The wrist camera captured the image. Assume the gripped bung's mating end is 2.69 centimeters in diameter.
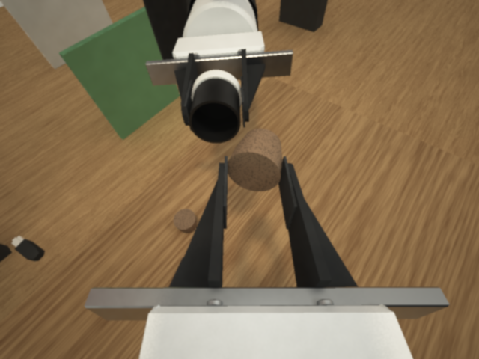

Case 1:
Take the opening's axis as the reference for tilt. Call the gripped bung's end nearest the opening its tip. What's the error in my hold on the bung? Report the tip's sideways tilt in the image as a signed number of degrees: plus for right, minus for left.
16°
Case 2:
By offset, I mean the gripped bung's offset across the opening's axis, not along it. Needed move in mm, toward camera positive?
8 mm
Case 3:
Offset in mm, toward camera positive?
-8 mm
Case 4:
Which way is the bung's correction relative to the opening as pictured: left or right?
Left
